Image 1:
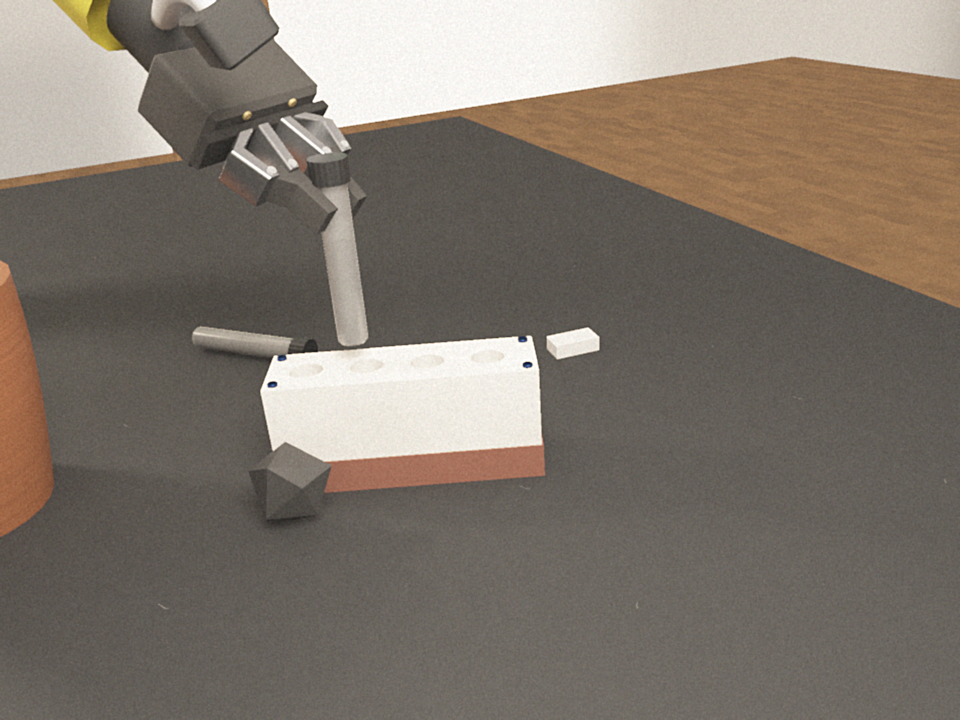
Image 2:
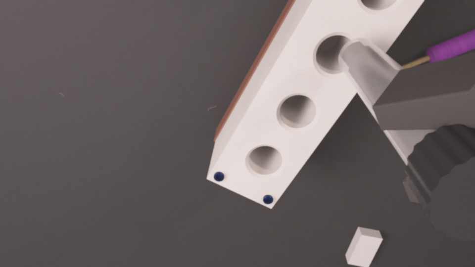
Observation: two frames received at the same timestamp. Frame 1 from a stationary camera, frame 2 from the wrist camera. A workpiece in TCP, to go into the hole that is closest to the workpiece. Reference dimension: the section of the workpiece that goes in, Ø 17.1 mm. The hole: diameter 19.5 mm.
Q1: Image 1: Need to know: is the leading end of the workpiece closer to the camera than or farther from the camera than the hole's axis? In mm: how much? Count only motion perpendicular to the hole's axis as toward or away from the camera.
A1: 4.8 mm farther
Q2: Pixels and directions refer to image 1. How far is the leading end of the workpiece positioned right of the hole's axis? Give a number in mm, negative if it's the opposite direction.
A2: -5.4
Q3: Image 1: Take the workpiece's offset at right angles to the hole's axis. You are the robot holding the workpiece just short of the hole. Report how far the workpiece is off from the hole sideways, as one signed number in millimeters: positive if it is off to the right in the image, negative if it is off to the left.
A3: -5.4 mm
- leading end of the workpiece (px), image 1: (353, 340)
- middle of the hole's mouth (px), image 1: (366, 363)
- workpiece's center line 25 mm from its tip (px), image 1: (347, 299)
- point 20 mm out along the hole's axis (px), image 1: (362, 332)
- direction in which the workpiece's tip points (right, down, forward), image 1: [0.07, 0.89, 0.45]
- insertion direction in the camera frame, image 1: [0.07, 0.89, 0.45]
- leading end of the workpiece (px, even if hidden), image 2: (357, 56)
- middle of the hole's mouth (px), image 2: (336, 56)
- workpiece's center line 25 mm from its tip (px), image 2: (372, 73)
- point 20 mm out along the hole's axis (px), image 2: (344, 67)
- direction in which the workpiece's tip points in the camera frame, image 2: [0.05, -0.46, 0.89]
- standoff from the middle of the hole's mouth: 13.7 mm
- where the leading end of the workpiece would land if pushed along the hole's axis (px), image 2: (350, 49)
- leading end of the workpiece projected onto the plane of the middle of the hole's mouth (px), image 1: (356, 361)
